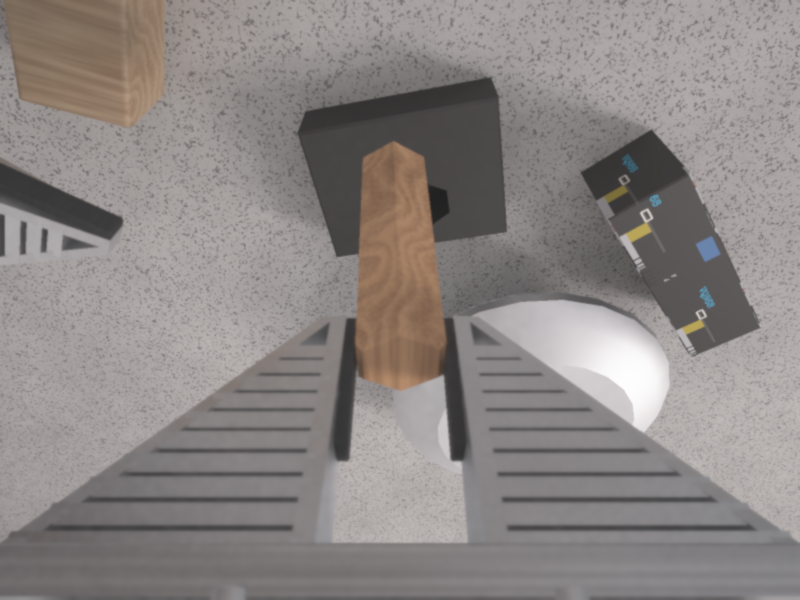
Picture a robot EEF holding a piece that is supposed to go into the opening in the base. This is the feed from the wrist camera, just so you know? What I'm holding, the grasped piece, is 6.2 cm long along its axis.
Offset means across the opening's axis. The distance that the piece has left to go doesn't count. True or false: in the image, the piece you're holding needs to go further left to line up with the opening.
False

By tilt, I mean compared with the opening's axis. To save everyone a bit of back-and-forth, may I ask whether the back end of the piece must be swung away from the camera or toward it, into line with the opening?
Toward

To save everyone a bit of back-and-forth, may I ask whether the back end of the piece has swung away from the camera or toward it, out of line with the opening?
Away

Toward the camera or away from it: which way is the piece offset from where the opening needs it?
Toward

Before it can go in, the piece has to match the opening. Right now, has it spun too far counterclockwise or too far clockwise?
clockwise

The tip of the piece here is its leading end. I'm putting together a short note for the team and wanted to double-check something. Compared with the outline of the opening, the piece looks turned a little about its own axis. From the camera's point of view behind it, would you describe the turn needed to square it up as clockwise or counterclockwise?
Counterclockwise

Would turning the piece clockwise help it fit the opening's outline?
No.

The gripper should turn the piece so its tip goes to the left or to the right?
So the tip goes to the right.

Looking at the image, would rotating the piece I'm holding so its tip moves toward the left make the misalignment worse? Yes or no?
Yes

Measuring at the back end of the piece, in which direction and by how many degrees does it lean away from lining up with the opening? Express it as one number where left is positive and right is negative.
-2°
